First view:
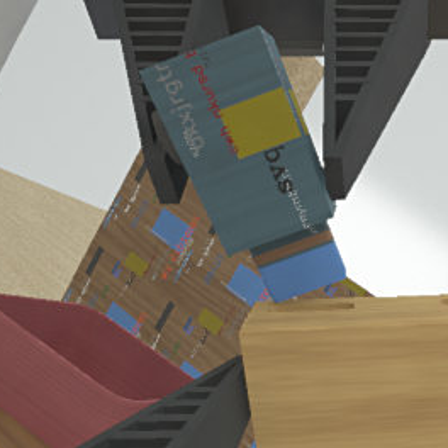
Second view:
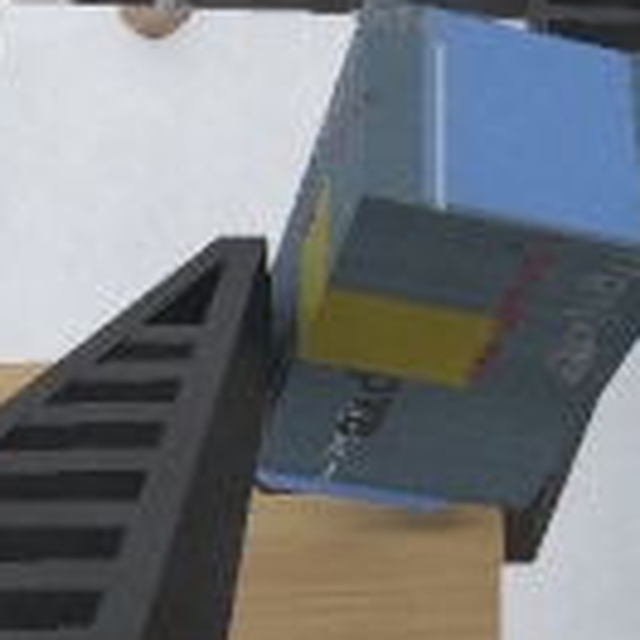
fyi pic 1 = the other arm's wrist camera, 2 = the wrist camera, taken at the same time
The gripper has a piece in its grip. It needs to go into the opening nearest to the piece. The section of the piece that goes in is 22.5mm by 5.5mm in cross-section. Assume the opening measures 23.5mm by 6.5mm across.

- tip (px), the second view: (351, 479)

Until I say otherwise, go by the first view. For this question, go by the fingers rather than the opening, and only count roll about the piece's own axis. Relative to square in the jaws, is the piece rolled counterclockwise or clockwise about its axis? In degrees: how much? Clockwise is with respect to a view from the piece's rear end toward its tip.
0.0°

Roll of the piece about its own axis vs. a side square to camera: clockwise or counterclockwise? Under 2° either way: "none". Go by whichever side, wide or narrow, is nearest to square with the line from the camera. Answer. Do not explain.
clockwise

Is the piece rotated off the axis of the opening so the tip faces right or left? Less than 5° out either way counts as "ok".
right
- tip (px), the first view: (311, 288)
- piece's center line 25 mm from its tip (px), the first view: (273, 200)

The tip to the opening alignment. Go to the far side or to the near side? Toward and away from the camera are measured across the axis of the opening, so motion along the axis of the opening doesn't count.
near side

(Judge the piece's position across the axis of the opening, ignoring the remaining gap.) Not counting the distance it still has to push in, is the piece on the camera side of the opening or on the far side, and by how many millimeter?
On the far side, 4.3 mm.
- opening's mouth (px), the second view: (353, 467)
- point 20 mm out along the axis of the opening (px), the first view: (305, 233)
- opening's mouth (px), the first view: (312, 307)
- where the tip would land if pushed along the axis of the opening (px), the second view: (353, 499)
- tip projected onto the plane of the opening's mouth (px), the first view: (312, 303)
